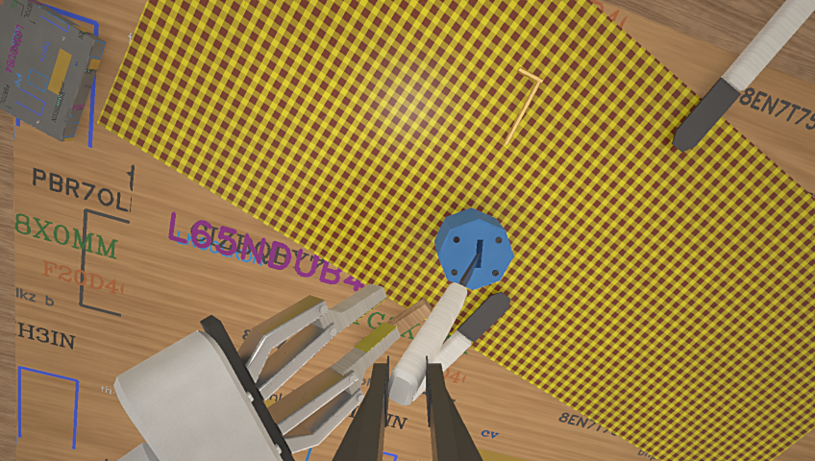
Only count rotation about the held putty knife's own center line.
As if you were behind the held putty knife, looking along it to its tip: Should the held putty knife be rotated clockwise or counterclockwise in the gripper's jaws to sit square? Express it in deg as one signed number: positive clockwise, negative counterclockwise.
-15.2
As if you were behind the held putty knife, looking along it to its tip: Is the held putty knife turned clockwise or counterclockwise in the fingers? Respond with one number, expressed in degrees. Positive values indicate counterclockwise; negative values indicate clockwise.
-15.2
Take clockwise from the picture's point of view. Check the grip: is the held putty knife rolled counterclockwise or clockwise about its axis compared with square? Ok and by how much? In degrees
clockwise, 15.2 degrees
